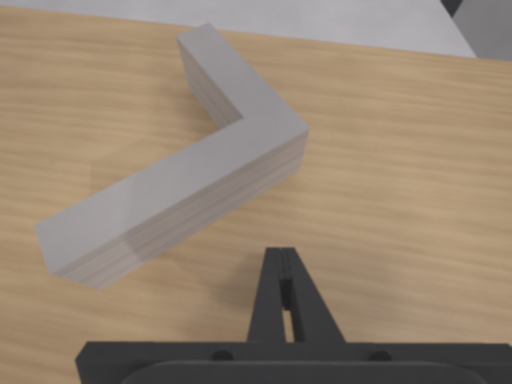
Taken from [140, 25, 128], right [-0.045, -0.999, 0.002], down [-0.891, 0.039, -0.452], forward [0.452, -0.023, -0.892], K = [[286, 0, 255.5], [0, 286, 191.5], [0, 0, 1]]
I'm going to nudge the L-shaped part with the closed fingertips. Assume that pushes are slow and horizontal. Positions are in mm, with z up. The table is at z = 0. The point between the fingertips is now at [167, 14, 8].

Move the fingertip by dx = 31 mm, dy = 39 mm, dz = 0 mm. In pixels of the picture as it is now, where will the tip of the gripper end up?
[189, 198]

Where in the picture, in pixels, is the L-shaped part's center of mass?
[207, 150]

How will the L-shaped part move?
It slides, and turns clockwise by about 15° (seen from above).
